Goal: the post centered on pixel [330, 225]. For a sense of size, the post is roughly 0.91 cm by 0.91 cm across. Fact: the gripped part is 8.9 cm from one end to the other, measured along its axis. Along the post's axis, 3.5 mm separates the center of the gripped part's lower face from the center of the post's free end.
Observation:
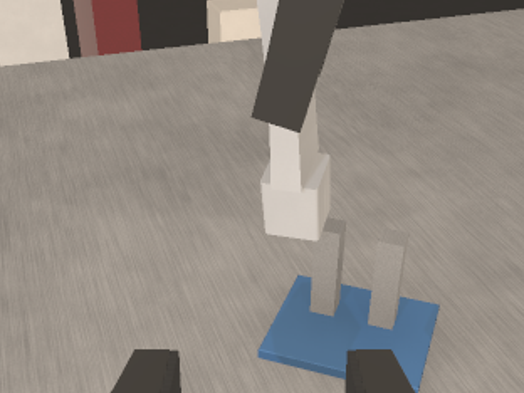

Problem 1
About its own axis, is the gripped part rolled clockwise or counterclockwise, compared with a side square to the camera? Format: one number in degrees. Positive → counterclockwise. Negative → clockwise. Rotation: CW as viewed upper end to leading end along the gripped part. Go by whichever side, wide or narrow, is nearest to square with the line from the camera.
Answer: -16
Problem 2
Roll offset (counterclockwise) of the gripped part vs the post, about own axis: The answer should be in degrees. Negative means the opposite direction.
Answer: 3
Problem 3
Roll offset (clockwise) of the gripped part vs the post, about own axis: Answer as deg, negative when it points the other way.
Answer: -3
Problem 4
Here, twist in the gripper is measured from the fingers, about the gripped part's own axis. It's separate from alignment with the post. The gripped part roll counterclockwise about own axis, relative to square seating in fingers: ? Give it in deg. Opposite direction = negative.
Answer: -6
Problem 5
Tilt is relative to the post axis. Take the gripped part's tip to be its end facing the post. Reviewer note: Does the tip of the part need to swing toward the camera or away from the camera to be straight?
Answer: The tip needs to swing 9° toward the camera.
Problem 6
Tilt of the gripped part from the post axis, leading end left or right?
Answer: Right
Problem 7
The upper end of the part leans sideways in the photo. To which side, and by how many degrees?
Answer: Left, 4°
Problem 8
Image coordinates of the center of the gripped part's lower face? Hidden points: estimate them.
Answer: (298, 219)
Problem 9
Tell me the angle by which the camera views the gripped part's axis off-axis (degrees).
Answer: 49 degrees
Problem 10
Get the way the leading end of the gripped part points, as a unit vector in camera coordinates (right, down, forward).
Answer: [0.07, 0.70, 0.71]
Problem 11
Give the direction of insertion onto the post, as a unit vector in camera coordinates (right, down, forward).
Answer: [0.00, 0.81, 0.59]
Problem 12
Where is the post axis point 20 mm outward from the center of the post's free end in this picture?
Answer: (334, 174)
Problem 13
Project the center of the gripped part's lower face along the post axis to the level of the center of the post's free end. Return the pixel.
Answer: (297, 228)
